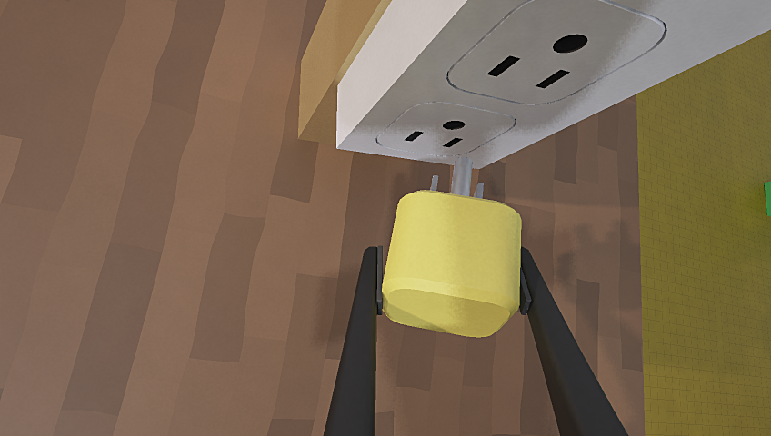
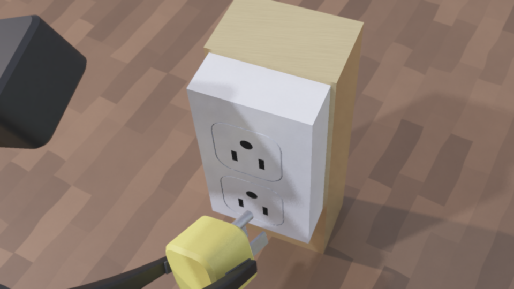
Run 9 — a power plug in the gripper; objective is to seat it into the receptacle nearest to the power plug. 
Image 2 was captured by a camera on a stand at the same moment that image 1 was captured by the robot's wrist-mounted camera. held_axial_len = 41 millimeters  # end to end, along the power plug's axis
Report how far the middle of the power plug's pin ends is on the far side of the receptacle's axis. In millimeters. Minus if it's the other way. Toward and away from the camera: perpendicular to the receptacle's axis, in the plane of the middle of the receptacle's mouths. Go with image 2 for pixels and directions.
-1.4
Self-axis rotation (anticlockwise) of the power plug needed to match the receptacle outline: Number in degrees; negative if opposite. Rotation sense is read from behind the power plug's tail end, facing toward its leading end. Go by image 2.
-23
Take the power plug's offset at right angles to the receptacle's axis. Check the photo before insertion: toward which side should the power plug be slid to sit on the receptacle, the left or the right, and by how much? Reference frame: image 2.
The left, 5.0 mm
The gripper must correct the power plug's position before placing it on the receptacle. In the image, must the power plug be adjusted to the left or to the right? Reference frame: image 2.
To the left
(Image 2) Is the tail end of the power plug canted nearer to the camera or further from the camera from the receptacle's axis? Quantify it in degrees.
nearer, 9°
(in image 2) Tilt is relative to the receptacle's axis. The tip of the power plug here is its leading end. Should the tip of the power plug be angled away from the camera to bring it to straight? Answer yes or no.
no
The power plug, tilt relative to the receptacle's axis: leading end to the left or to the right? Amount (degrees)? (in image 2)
right, 20°
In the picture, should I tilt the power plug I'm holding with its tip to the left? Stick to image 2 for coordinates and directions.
Yes
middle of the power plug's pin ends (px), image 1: (459, 174)
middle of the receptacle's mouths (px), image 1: (442, 133)
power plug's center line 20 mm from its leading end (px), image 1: (452, 236)
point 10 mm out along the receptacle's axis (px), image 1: (443, 167)
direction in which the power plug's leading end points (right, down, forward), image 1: [0.18, -0.85, 0.49]
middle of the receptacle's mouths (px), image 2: (252, 201)
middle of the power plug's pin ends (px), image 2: (253, 224)
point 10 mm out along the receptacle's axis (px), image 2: (244, 218)
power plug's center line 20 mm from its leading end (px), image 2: (224, 249)
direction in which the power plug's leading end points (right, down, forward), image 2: [0.63, -0.49, 0.60]
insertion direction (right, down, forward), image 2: [0.39, -0.76, 0.53]
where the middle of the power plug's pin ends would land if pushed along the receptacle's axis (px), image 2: (262, 204)
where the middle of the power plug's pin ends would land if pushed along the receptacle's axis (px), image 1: (458, 136)
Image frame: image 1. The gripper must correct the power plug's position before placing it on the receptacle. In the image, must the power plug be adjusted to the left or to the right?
To the left
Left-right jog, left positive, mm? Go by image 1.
4.4 mm
